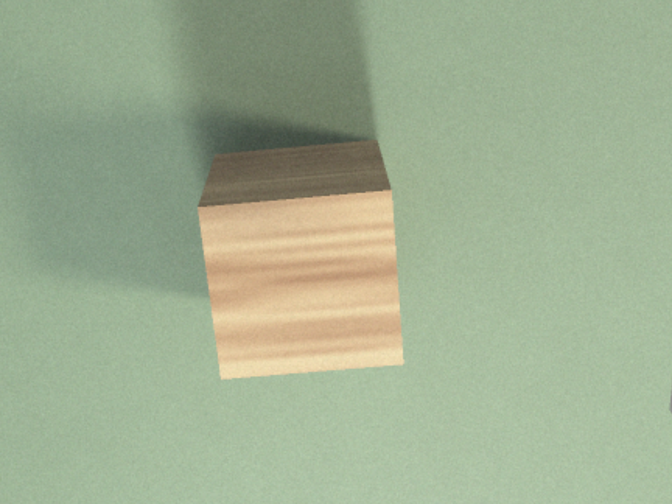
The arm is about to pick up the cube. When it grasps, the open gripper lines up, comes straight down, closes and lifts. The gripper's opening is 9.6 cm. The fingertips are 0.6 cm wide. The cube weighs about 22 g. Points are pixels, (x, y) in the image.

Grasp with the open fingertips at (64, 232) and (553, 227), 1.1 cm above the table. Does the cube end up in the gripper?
Yes
